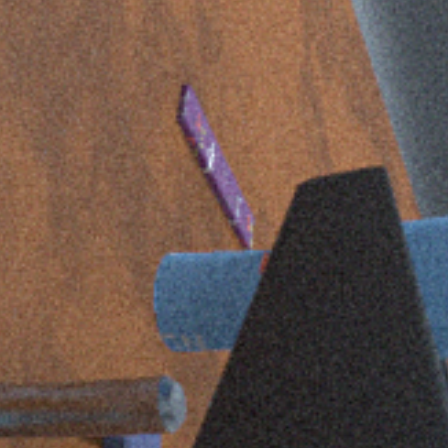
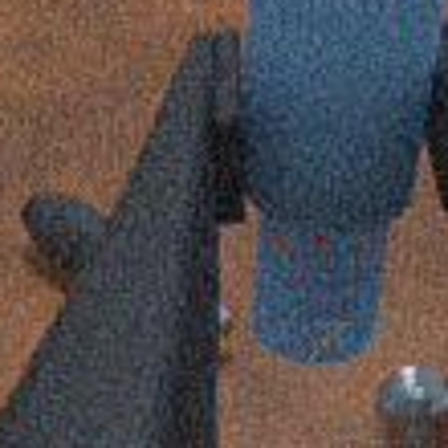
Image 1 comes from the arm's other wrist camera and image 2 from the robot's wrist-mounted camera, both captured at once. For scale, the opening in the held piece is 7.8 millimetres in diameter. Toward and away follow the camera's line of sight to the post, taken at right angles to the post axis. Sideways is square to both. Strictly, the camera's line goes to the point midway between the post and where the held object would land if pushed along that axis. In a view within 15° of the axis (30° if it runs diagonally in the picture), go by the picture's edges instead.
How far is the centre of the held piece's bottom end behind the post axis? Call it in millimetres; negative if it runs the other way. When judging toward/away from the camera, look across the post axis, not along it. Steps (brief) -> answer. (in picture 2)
Picture 2: leading end at (312, 326), post at (417, 382)
Picture 1: leading end at (170, 302), post at (178, 403)
Let g be the gap along the axis, d the offset away from picture 2's camera, and s the offset to the right in picture 2
s ≈ -9.8 mm
In picture 2 it looks 5.0 mm out along the axis: 0.79 g + 0.62 d + 0.03 s = 5.0
In picture 1 it looks -12.3 mm across the axis (down is positive): -0.68 d + 0.73 s = -12.3
Solving: g = 0.8 mm, d = 7.6 mm
Answer: +7.6

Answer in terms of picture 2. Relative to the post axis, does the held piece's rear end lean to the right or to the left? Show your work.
Leading end at (312, 326)
30 mm back along its center line: (340, 49)
If it were straight, that would be at (309, 43)
The difference has a component of 31.3 px to the right
At about 11.65 px/mm, that's 31.3 / 11.65 = 2.7 mm
Its rear end leans asin(2.7 / 30) = 5° that way, so its leading end points to the left
Answer: Right

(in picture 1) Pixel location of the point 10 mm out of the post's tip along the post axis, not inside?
(259, 395)

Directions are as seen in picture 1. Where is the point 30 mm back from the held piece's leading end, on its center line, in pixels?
(423, 289)

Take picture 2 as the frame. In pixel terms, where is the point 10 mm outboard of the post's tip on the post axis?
(420, 293)

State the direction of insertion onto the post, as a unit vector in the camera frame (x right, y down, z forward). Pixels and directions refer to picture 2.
[0.06, 0.95, 0.31]

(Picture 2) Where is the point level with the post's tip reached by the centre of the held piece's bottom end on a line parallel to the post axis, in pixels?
(312, 333)

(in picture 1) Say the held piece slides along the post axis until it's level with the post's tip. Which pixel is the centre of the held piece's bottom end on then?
(163, 303)

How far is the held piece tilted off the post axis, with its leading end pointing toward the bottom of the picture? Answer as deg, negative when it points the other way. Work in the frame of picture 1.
-5

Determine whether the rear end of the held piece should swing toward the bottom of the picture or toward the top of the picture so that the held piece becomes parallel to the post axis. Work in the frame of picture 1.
Up
